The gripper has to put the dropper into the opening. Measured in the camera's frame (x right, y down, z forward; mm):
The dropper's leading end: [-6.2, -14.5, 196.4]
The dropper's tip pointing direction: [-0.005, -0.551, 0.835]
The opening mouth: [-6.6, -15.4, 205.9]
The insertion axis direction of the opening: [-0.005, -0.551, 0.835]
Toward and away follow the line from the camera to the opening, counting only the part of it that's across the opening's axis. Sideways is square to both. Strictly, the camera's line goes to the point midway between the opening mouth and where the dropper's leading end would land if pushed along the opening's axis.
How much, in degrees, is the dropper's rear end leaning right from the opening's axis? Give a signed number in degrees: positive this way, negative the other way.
0
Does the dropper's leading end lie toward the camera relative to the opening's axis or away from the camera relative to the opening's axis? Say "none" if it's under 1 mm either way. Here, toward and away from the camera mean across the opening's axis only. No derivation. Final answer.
toward
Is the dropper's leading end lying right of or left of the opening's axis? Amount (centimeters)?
right, 0.01 cm
